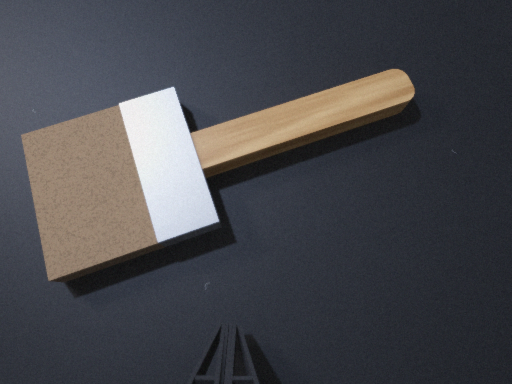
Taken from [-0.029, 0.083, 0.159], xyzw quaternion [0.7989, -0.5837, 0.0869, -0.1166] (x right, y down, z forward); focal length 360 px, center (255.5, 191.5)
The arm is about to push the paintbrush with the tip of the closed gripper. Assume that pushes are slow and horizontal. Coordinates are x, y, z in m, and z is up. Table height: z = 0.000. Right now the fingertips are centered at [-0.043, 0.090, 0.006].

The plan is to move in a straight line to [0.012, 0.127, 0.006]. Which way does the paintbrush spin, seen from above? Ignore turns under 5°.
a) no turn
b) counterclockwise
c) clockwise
a

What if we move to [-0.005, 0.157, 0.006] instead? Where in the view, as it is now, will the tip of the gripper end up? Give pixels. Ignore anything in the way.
[111, 193]

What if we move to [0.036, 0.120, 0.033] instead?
[216, 105]

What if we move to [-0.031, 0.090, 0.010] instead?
[238, 298]

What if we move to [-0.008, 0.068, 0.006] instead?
[306, 260]
